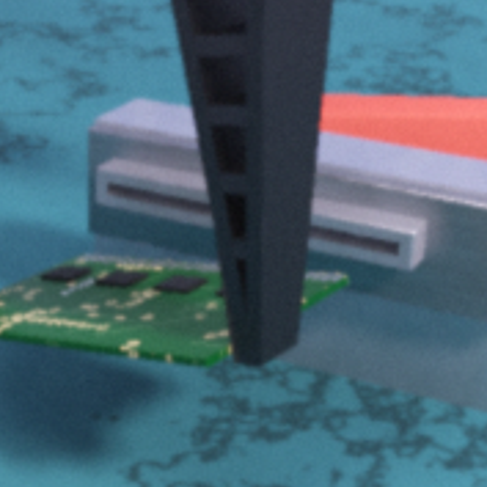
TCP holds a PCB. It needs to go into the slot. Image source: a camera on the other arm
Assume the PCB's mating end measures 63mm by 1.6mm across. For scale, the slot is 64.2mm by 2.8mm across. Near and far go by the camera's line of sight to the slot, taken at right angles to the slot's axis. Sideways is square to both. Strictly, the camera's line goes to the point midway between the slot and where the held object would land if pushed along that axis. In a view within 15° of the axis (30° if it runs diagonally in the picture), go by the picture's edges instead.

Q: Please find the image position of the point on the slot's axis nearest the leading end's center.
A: (205, 247)

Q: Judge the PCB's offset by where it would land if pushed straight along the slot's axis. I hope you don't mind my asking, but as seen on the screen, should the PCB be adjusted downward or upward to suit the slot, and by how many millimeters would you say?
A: Upward, 3 mm

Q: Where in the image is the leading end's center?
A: (206, 267)

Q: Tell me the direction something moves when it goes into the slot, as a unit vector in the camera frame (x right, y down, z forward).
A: [0.41, -0.28, 0.87]

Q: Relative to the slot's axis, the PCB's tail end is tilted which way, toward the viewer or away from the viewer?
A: Away

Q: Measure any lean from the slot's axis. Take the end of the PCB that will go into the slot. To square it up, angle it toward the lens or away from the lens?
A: Away from the lens

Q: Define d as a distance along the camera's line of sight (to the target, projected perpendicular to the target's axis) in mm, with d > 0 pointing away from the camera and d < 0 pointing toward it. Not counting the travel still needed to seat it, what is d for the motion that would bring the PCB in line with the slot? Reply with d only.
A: -2

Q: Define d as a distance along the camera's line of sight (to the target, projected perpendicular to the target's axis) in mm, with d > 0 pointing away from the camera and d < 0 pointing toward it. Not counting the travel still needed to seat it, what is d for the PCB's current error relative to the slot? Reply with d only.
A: 2

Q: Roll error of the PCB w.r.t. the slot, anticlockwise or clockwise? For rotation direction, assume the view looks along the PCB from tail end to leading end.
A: Anticlockwise

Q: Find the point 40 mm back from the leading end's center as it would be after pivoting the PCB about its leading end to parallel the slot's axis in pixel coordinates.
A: (92, 354)

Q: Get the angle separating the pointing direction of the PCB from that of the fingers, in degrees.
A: 90 degrees

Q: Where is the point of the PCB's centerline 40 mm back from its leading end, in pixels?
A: (57, 341)

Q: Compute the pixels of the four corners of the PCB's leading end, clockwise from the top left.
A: (87, 253), (343, 274), (344, 282), (88, 261)

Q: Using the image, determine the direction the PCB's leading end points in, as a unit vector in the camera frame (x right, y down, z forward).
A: [0.56, -0.24, 0.79]

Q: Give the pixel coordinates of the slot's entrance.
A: (246, 217)

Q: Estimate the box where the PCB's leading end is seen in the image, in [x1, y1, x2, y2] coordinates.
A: [87, 253, 344, 282]

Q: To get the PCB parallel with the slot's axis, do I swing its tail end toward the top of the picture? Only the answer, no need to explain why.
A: No

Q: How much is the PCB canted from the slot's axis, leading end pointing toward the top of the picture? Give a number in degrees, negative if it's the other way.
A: -7
